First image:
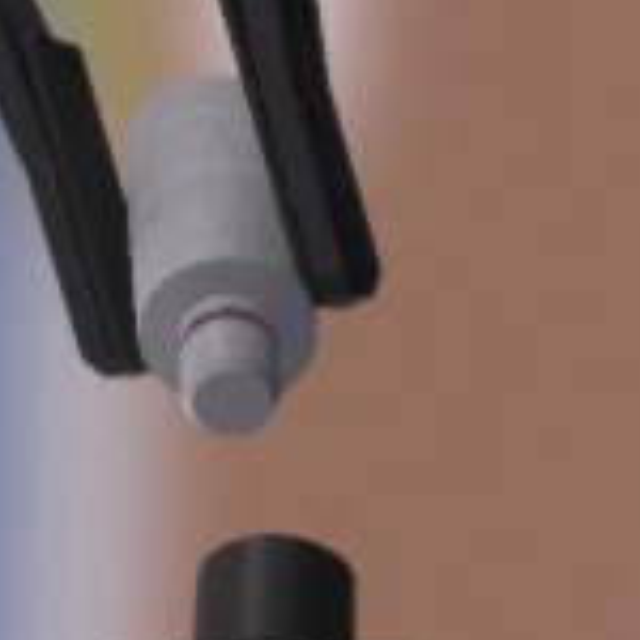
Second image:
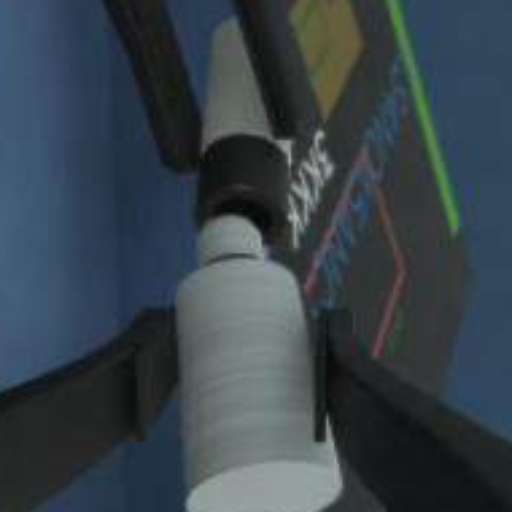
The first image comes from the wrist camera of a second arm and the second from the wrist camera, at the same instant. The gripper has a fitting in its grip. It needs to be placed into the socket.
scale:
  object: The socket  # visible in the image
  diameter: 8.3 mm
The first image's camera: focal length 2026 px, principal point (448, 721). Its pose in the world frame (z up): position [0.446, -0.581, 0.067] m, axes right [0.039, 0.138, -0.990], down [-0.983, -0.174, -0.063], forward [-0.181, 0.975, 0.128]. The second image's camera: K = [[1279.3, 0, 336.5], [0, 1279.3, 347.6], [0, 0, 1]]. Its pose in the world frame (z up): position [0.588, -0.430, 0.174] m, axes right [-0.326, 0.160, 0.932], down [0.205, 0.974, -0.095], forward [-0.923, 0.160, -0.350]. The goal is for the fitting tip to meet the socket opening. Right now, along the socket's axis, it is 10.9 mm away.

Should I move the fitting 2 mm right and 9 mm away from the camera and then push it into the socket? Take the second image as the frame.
Not yet. Swing the fitting's back end 10.1° left and 6.6° towards the camera, pivoting on its tip. Then make that move, and push it straight in.
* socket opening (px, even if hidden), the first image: (276, 580)
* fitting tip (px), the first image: (232, 404)
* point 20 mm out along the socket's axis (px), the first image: (284, 393)
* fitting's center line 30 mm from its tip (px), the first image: (221, 199)
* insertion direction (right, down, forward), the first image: [0.01, 0.84, -0.54]
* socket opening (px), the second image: (241, 220)
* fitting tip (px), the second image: (227, 231)
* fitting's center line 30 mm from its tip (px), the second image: (257, 445)
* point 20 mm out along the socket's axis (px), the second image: (233, 335)
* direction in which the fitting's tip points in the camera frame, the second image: [-0.16, -0.86, 0.49]
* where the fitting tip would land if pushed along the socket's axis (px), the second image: (232, 170)
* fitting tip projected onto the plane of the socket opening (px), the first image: (225, 510)
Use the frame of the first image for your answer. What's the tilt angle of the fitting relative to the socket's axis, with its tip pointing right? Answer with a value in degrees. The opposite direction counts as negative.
4.2
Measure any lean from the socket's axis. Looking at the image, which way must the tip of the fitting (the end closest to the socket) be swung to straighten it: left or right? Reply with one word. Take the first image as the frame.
left
